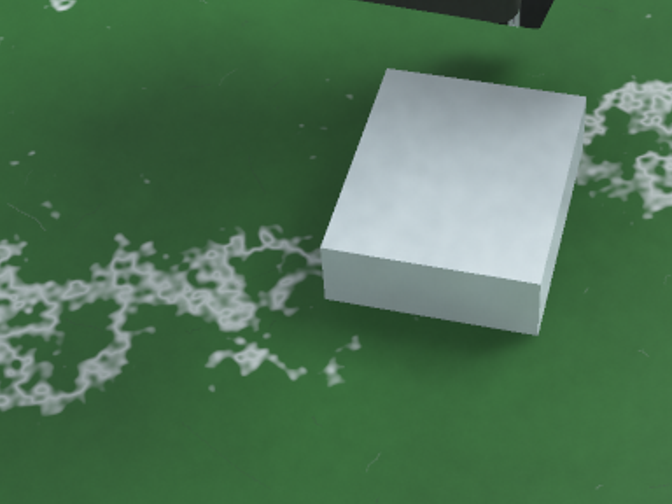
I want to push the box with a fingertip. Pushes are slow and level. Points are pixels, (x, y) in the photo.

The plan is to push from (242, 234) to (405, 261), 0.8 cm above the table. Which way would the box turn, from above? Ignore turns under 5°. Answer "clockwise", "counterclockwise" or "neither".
counterclockwise
